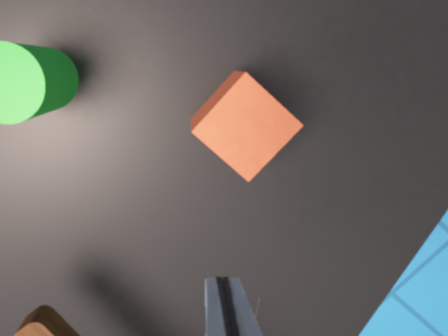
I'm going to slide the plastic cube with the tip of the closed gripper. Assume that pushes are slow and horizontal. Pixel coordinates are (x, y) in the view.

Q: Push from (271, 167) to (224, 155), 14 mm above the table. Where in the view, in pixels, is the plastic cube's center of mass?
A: (240, 122)

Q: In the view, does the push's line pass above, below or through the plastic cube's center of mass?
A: Below it

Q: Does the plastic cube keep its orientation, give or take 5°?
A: No
